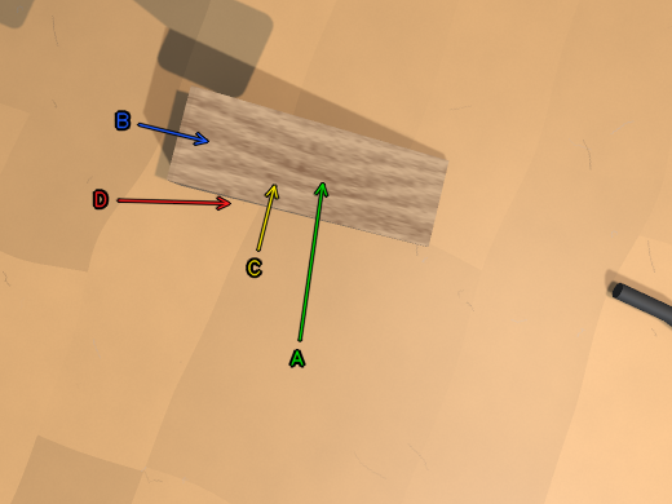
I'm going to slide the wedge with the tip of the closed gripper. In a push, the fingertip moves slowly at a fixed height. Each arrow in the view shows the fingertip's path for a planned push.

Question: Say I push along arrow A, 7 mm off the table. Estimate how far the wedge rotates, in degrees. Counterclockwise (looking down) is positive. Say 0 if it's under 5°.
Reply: 23
